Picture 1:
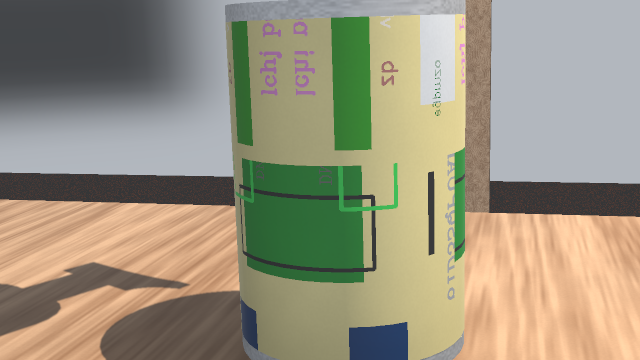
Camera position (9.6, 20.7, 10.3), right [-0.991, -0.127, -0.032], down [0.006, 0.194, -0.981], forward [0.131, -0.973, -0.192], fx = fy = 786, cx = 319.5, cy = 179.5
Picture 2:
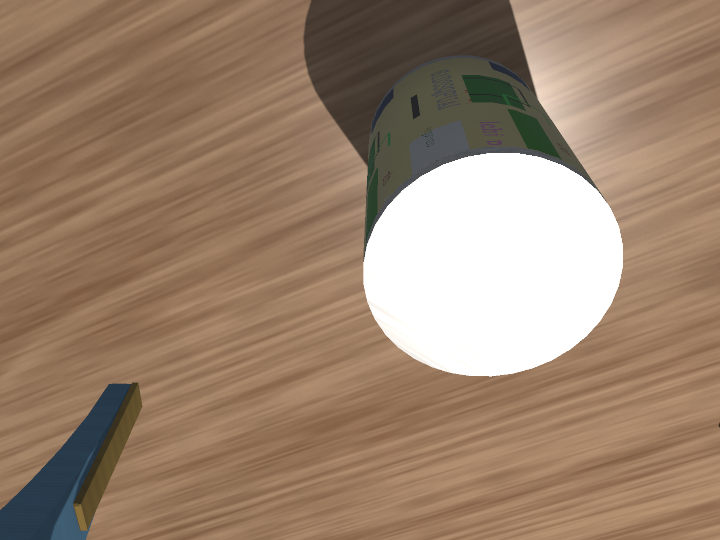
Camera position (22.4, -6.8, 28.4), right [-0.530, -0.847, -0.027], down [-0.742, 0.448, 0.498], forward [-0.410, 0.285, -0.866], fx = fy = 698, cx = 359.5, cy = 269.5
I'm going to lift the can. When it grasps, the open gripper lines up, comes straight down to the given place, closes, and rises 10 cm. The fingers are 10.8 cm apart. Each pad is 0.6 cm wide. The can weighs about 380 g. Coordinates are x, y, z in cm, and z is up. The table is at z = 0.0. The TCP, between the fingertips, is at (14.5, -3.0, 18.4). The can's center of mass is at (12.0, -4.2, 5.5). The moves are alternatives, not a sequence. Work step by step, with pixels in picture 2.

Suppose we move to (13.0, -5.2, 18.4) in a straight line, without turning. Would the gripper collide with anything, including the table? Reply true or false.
Path of the gripper's tip: (429, 403) to (570, 413)
Height above the table: 18.4 cm to 18.4 cm
Nothing is in the way.
Answer: false

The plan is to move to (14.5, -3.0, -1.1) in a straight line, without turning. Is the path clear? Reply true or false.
Path of the gripper's tip: (429, 403) to (402, 101)
Height above the table: 18.4 cm to -1.1 cm
After 7.5 cm, a finger hits the can at (614, 223).
Answer: false

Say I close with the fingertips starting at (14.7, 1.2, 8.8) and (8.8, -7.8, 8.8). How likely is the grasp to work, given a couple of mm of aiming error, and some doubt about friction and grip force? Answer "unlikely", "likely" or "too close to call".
Open fingertips: (292, 252) and (631, 262)
Their height above the table: 8.8 cm
Way in: clear.
The fingers overlap it by 2.2 cm from their tips.
Width at the pads: 7.2 cm
Once gripped, the pads press on it about 10° from head-on.
Weight: about 380 g
Center of mass: (470, 196), 0.7 cm horizontally from the middle of where it's gripped
The pads can hold that.
Answer: likely
